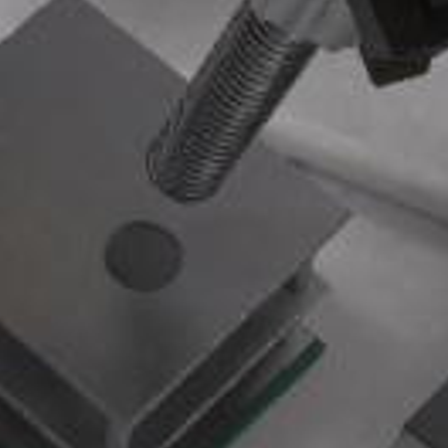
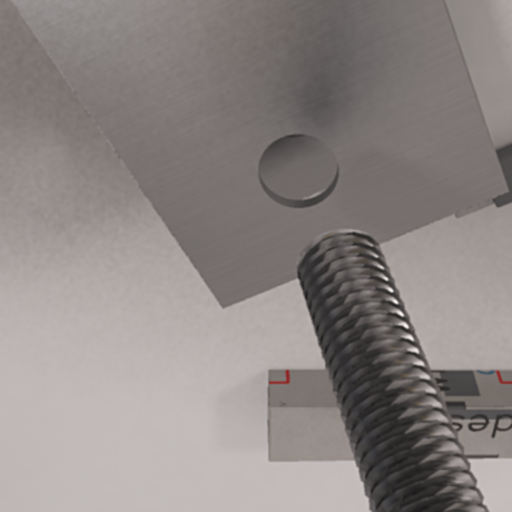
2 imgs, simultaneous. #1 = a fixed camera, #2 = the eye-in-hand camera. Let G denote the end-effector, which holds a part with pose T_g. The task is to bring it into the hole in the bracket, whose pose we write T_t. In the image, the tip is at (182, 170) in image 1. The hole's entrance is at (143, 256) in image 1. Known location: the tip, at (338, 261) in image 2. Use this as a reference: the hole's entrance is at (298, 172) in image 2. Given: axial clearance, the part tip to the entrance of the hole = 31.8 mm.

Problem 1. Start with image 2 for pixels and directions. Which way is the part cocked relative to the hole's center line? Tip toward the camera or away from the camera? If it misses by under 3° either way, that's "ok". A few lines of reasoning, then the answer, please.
If it were straight, the part would be seen about 34° from end-on
It's seen about 44° from end-on
Its tail end leans 44 - 34 = 10° away from the camera, so its tip points toward the camera
Answer: Toward
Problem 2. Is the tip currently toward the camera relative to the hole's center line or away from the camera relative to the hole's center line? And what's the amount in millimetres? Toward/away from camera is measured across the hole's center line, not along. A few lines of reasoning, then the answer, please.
Image 2: tip at (338, 261), hole at (298, 172)
Image 1: tip at (182, 170), hole at (143, 256)
Let g be the gap along the axis, d the offset away from image 2's camera, and s the offset to the right in image 2
s ≈ 5.4 mm
In image 2 it looks 15.6 mm out along the axis: 0.47 g + 0.88 d - 0.03 s = 15.6
In image 1 it looks 17.5 mm out along the axis: 0.48 g - 0.7 d + 0.53 s = 17.5
Solving: g = 31.8 mm, d = 0.9 mm
Answer: Away, 0.9 mm
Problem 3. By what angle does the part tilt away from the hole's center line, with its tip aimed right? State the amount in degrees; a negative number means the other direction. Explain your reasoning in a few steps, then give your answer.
Tip at (338, 261)
50 mm back along its center line: (421, 491)
If it were straight, that would be at (368, 467)
The difference has a component of 52.5 px right
At about 7.16 px/mm, that's 52.5 / 7.16 = 7.3 mm
Its tail end leans asin(7.3 / 50) = 8° that way, so its tip points left
Answer: -8
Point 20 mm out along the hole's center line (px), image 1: (150, 207)
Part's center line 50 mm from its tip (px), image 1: (265, 47)
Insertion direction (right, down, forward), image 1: [0.02, 0.53, 0.85]
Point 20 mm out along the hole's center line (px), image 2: (303, 224)
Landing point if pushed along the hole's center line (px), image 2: (325, 173)
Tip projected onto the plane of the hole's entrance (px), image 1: (168, 249)
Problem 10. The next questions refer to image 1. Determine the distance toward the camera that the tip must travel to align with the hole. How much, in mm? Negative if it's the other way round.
+2.6
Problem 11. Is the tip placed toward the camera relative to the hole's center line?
No
